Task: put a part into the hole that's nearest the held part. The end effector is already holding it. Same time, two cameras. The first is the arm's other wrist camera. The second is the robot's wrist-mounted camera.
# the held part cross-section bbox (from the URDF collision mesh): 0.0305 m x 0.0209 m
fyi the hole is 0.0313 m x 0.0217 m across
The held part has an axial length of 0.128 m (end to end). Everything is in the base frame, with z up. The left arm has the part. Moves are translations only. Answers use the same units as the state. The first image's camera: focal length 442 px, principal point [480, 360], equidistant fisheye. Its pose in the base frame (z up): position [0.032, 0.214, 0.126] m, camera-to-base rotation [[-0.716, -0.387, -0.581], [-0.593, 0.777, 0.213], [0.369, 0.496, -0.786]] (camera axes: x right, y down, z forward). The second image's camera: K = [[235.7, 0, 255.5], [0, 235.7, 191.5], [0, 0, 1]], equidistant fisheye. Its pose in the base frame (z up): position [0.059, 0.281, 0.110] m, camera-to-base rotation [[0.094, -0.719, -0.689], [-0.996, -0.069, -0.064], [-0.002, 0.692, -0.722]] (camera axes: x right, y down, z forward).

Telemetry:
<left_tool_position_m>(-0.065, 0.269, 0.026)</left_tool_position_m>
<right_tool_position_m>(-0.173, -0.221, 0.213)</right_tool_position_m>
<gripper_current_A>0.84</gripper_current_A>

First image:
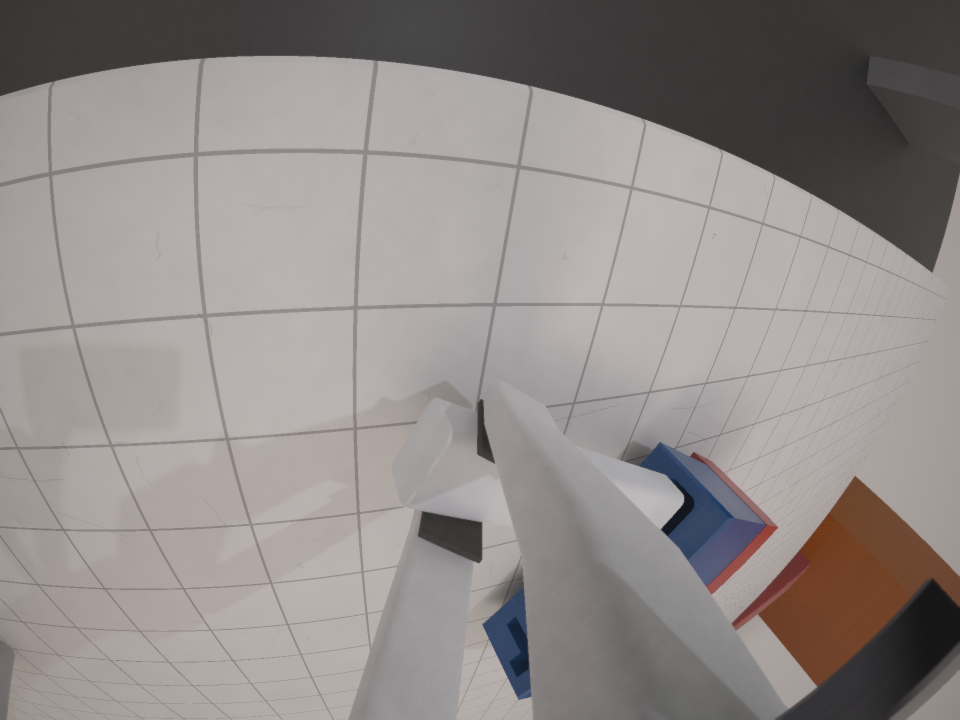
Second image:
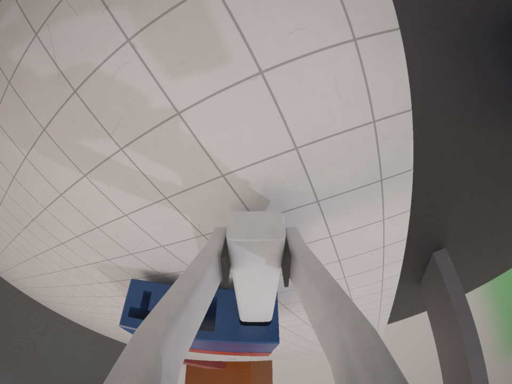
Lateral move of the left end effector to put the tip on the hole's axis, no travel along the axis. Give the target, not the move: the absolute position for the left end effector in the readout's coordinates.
(-0.065, 0.269, 0.027)
